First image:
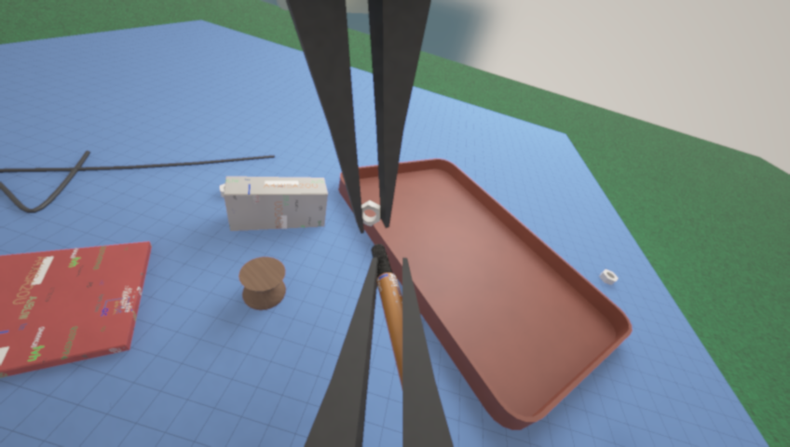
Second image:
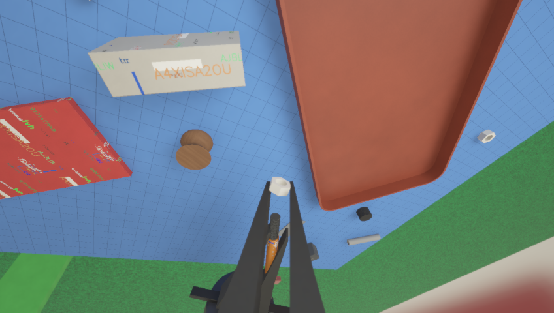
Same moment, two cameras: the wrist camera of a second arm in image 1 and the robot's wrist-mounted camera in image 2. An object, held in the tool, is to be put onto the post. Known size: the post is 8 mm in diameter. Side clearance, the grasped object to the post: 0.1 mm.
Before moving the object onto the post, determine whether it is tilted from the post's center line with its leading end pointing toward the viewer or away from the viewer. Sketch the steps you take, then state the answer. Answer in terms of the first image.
Leading end at [369, 215]
10 mm back along its center line: [371, 209]
If it were straight, that would be at [367, 207]
The difference has a component of 2.6 px away from the viewer
At about 1.33 px/mm, that's 2.6 / 1.33 = 2.0 mm
Its rear end leans asin(2.0 / 10) = 12° that way, so its leading end points toward the viewer
Answer: Toward
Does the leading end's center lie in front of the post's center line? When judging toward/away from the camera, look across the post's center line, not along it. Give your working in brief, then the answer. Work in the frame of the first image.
The first image: leading end at [369, 215], post at [377, 249]
The second image: leading end at [278, 190], post at [275, 216]
Let g be the gap along the axis, d the offset away from the first image's camera, and s the offset to the right in the first image
s ≈ 0.5 mm
In the first image it looks 21.2 mm out along the axis: 0.64 g - 0.77 d = 21.2
In the second image it looks 17.0 mm out along the axis: 0.69 g + 0.72 d - 0.1 s = 17.0
Solving: g = 28.6 mm, d = -3.7 mm
Answer: Yes
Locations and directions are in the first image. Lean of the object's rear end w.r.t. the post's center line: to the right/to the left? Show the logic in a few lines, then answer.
Leading end at [369, 215]
10 mm back along its center line: [371, 209]
If it were straight, that would be at [367, 207]
The difference has a component of 3.3 px to the right
At about 1.56 px/mm, that's 3.3 / 1.56 = 2.1 mm
Its rear end leans asin(2.1 / 10) = 12° that way, so its leading end points to the left
Answer: Right
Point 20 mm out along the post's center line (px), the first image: [372, 228]
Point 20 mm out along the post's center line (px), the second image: [277, 196]
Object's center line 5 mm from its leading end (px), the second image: [280, 184]
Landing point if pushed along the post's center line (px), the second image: [275, 220]
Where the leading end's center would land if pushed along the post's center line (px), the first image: [377, 243]
